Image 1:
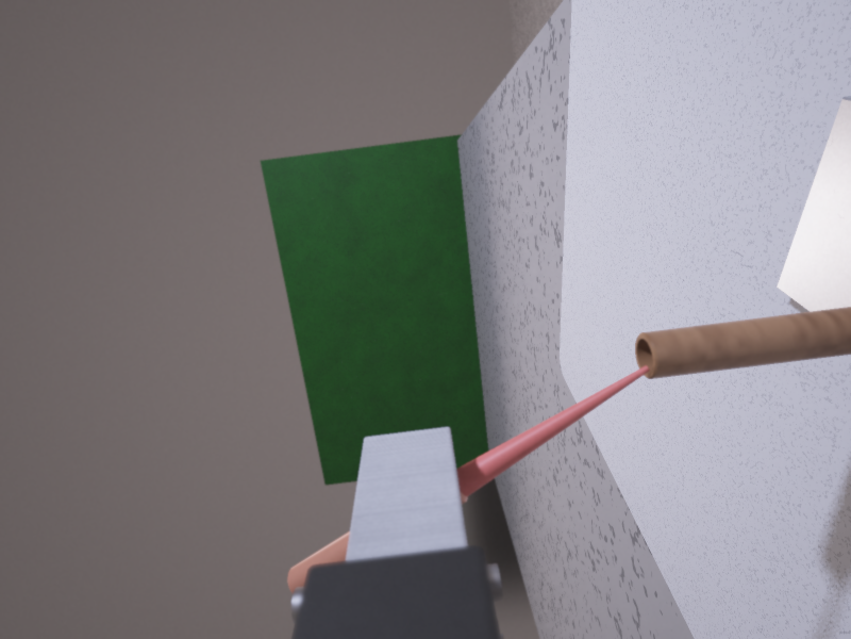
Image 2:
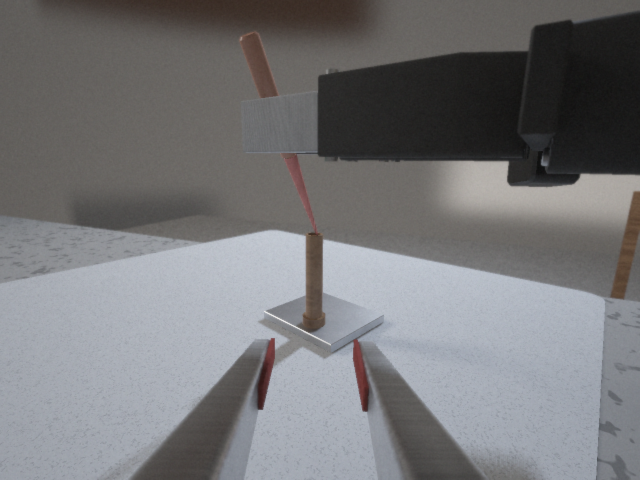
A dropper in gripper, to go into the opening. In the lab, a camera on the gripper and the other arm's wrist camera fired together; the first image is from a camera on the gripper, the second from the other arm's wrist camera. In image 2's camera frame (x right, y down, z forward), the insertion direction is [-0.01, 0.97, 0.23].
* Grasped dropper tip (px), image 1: [647, 368]
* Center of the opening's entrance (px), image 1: [644, 355]
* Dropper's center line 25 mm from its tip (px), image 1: [554, 425]
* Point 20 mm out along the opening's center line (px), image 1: [559, 366]
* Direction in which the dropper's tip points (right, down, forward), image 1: [0.80, -0.57, -0.19]
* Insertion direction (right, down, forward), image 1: [0.99, -0.12, -0.01]
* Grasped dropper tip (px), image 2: [317, 234]
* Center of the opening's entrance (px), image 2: [314, 233]
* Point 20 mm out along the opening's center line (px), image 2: [314, 201]
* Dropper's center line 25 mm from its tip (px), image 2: [305, 200]
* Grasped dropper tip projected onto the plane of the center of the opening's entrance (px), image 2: [317, 235]
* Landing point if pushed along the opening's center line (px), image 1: [650, 367]

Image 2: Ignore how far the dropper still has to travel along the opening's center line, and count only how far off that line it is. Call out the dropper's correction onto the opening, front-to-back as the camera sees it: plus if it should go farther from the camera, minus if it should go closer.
+3 mm

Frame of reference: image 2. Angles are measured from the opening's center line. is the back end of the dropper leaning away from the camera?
no

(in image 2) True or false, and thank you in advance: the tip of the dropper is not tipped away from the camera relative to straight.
False

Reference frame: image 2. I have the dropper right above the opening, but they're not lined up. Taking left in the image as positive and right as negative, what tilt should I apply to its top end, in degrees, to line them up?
-16°

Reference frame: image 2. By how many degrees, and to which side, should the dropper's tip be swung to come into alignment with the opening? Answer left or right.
16 degrees, left
